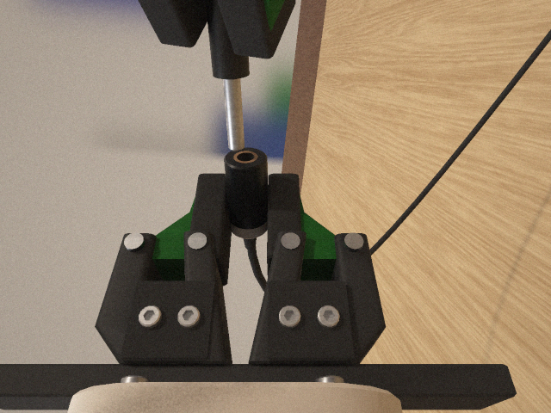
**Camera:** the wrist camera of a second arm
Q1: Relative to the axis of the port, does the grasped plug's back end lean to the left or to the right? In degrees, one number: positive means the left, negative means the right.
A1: 0
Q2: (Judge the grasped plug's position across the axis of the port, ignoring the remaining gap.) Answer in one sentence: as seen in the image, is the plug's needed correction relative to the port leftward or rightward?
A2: Its needed correction is rightward.
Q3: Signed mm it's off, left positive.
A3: 2 mm
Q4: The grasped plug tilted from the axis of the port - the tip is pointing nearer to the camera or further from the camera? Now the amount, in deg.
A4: Nearer, 4 degrees
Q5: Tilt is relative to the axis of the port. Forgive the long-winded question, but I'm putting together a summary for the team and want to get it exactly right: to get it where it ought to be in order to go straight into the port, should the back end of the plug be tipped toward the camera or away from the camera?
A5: Toward
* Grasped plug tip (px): [236, 149]
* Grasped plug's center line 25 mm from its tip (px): [228, 41]
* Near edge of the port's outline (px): [246, 161]
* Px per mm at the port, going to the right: 4.0
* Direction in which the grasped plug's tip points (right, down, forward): [0.02, 0.85, 0.53]
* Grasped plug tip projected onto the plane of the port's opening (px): [237, 155]
